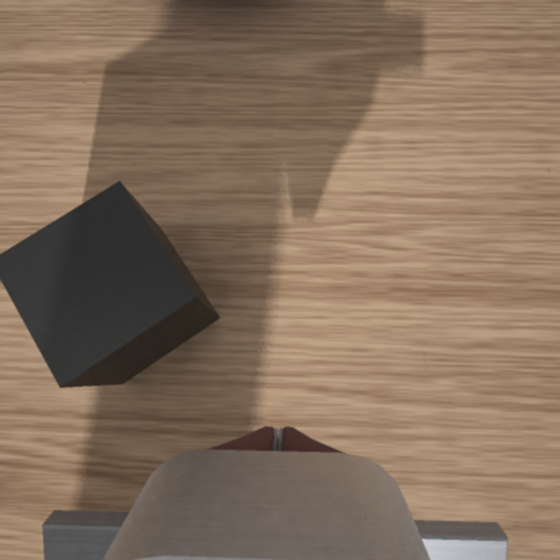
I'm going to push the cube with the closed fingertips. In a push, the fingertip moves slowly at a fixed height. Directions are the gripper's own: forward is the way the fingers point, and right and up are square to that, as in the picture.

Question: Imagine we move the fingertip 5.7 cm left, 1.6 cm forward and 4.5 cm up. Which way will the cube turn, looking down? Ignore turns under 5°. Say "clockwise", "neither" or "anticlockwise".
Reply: neither

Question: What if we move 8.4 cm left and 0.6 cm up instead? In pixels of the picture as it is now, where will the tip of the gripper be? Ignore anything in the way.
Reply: (38, 425)

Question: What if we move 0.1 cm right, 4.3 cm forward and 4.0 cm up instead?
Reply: (285, 310)
